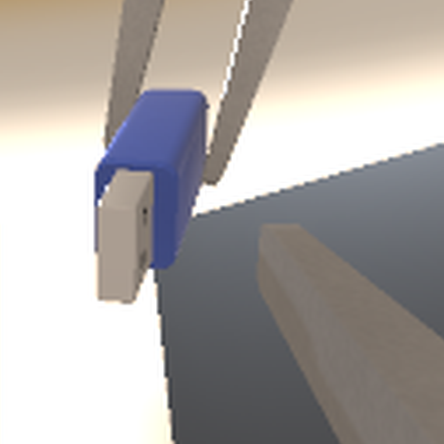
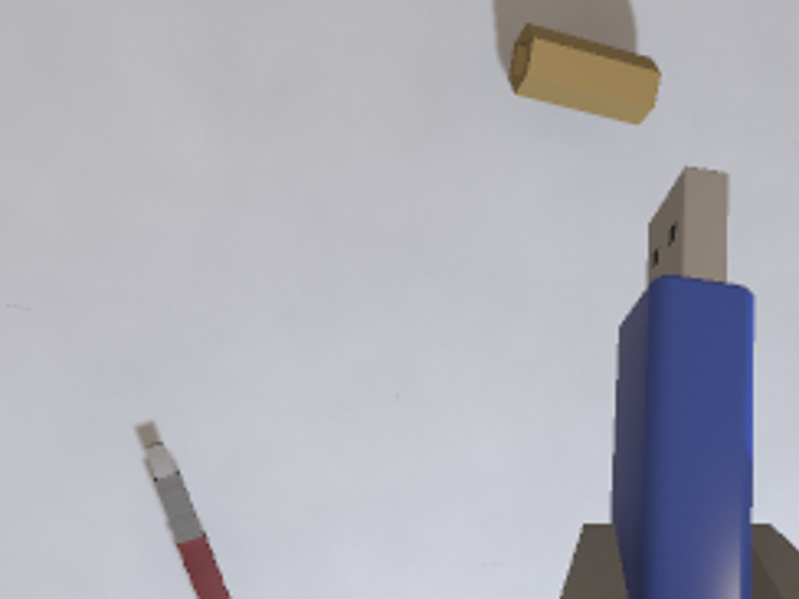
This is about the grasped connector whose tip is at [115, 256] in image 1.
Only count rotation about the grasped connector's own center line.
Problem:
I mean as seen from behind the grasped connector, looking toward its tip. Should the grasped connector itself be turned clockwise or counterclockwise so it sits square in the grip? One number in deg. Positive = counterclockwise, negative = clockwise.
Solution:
12
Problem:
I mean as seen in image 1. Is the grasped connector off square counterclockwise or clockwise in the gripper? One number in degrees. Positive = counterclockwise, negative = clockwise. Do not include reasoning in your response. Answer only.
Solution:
12
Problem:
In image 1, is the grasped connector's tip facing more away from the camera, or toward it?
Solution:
toward
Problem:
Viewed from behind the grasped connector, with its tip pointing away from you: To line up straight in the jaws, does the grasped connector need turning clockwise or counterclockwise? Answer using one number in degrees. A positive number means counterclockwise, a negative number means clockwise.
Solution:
12
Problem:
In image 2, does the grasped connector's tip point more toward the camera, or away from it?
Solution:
away
